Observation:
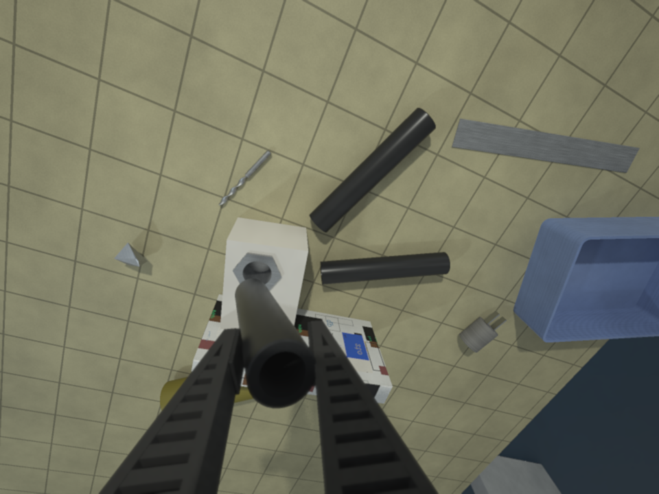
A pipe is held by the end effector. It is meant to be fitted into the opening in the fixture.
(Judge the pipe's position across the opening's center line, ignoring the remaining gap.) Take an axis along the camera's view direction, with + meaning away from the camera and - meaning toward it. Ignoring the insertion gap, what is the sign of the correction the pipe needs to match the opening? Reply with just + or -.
+

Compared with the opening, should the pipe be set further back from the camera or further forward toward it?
Further back

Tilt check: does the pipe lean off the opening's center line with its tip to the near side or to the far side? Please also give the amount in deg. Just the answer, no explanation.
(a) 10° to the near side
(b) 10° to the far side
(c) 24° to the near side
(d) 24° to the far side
d

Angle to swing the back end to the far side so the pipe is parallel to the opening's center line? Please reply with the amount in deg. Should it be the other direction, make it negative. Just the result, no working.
24

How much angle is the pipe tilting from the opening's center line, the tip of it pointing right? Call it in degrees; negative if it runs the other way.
-7

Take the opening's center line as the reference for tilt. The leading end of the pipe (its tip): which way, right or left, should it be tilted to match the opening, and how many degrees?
Right, 7°

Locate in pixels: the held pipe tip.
(251, 294)

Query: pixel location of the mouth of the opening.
(257, 273)

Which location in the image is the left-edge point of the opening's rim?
(242, 271)

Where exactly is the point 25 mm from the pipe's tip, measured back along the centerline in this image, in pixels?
(255, 303)

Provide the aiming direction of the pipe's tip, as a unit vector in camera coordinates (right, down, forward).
[-0.32, -0.06, 0.95]

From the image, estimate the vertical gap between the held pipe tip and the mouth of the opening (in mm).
32

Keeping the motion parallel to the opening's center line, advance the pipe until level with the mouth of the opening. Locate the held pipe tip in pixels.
(256, 271)

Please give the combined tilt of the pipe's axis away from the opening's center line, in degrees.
25
